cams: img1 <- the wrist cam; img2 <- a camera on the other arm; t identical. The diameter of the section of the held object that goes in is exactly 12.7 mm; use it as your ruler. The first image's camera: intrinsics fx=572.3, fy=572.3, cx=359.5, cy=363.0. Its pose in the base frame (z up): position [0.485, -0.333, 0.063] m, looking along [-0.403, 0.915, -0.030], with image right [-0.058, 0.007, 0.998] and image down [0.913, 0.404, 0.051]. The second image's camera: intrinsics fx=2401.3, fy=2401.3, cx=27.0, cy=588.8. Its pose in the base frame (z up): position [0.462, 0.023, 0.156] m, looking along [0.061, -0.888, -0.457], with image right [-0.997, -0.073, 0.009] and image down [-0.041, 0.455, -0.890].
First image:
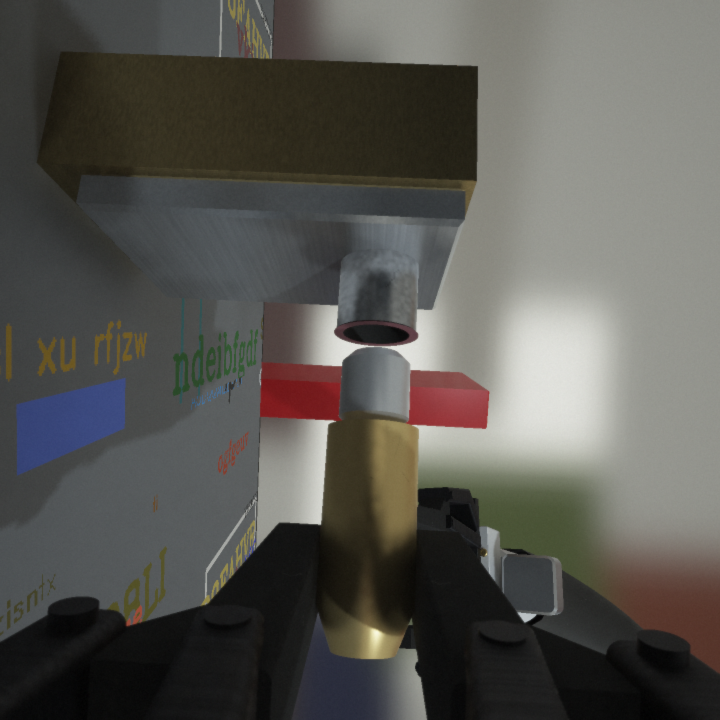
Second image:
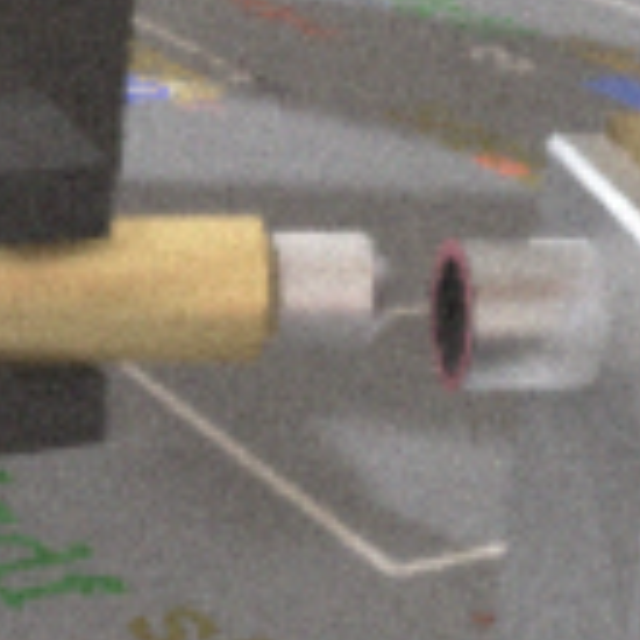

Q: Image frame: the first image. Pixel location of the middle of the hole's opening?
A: [376, 334]
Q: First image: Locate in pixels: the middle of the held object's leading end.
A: [376, 354]
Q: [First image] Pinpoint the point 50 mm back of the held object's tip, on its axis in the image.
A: [363, 649]
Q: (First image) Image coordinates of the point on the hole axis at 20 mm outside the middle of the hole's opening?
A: [371, 433]
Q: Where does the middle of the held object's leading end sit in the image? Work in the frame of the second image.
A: [379, 290]
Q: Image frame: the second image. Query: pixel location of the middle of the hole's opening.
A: [450, 316]
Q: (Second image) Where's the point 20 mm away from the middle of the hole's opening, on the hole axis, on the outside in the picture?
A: [272, 321]
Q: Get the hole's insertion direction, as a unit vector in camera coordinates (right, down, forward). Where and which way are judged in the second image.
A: [1.00, -0.04, 0.09]
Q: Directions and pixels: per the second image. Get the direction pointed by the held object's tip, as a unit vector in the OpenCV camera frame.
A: [1.00, -0.01, 0.04]
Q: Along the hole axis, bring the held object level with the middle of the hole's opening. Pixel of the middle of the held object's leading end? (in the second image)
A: [433, 288]
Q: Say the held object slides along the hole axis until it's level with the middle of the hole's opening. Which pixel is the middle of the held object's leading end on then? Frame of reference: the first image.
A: [378, 322]
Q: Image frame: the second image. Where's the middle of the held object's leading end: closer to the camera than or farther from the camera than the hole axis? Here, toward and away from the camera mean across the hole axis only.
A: Farther
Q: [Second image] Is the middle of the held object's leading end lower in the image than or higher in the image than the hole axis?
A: Higher
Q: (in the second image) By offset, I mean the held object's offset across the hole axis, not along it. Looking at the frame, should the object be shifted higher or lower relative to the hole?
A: Lower
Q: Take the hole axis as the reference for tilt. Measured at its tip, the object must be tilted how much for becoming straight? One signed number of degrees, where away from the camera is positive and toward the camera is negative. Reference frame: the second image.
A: +2.9°
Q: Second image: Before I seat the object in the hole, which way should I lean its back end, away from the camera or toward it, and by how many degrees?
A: Toward the camera, by 2.9 degrees.
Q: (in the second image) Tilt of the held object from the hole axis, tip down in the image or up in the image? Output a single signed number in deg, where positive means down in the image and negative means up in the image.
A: 1.4
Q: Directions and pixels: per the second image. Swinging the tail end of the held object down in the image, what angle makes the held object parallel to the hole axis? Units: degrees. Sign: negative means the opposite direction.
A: 1.4
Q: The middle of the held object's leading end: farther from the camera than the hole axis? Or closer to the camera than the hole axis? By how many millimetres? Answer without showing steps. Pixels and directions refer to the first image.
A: Closer, 7.9 mm
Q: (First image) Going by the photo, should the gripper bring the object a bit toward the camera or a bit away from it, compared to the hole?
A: A bit away from the camera, 7.9 mm.
